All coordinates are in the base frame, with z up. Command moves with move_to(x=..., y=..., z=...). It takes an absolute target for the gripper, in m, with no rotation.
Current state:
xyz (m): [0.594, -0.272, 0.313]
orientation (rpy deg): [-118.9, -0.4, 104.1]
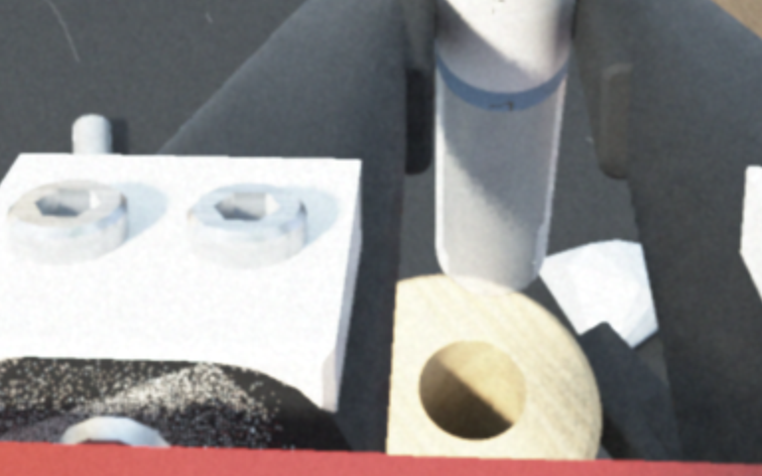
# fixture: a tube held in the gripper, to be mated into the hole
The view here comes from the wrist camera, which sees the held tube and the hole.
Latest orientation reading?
[-118.9, -0.4, 104.1]
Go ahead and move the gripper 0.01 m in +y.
move_to(x=0.594, y=-0.262, z=0.313)
